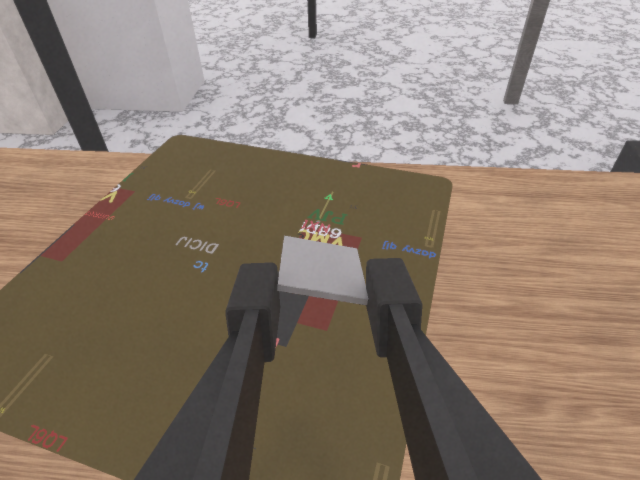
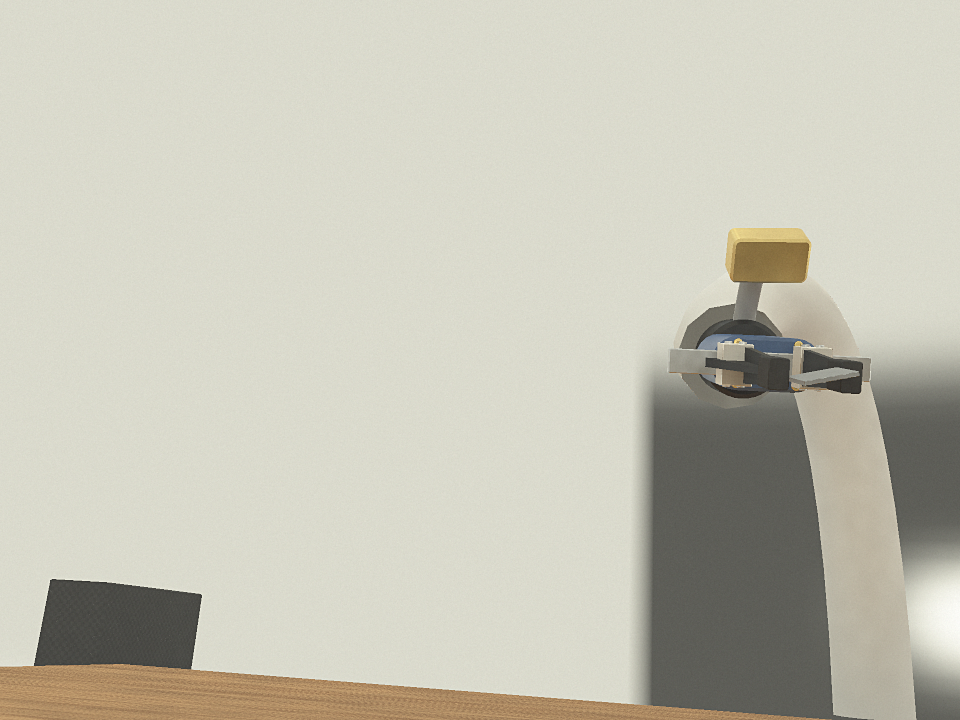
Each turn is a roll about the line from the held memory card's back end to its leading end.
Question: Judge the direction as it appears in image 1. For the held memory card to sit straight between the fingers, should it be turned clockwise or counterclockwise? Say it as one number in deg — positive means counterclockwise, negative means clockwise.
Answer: 13.2

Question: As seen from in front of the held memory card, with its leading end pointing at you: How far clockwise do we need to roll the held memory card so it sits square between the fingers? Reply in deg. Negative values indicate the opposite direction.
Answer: 13.2

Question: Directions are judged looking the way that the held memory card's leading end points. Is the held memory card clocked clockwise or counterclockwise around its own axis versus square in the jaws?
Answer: Clockwise

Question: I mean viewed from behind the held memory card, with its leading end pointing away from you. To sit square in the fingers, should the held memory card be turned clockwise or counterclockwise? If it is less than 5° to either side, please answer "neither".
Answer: Counterclockwise
